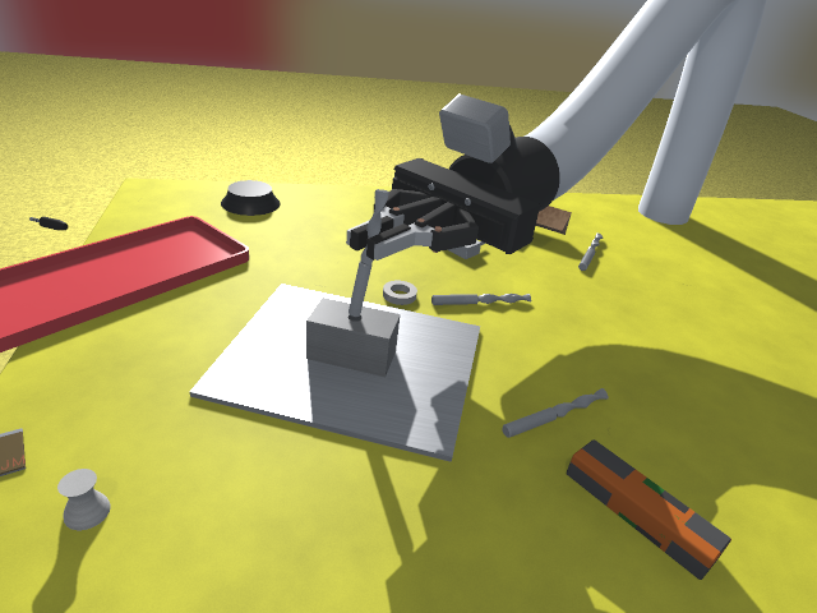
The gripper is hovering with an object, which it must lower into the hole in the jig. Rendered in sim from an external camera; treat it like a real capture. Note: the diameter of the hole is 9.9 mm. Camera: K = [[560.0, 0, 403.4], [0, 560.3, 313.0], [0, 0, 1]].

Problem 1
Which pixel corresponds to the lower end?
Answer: (354, 314)

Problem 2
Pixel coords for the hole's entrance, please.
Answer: (355, 317)

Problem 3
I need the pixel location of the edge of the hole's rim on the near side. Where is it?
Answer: (354, 321)

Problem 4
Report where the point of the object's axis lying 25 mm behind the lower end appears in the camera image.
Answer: (361, 283)

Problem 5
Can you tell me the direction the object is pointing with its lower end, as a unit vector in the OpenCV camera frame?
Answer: [-0.24, 0.84, 0.49]

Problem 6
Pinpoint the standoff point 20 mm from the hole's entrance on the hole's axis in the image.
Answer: (356, 293)

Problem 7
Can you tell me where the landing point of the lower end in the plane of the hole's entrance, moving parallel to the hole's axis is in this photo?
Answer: (354, 316)

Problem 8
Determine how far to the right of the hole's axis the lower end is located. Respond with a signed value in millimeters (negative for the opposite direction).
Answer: -0.8

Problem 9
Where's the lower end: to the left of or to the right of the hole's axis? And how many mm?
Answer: 0.8 mm left

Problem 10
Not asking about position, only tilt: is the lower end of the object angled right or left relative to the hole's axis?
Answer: left

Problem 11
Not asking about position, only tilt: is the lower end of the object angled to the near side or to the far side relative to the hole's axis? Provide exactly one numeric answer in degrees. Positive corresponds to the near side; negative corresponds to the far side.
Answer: 3

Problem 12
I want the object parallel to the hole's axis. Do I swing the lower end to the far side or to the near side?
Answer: far side
